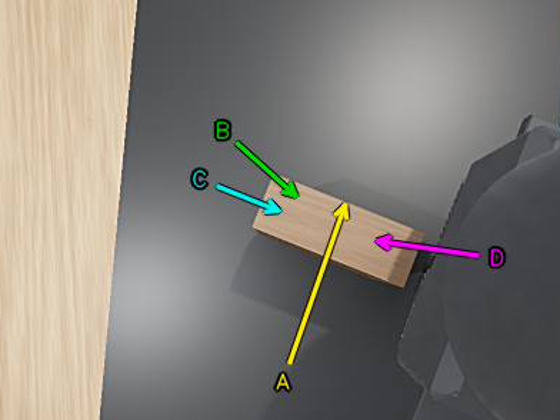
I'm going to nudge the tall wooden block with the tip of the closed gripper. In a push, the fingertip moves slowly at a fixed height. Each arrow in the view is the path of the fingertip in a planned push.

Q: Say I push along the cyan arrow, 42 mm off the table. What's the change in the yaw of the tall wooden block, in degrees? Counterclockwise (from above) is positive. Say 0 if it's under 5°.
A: 0

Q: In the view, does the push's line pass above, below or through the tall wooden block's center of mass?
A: Through it

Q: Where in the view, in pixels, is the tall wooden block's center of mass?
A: (332, 235)

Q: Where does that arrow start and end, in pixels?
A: From (218, 186) to (278, 210)
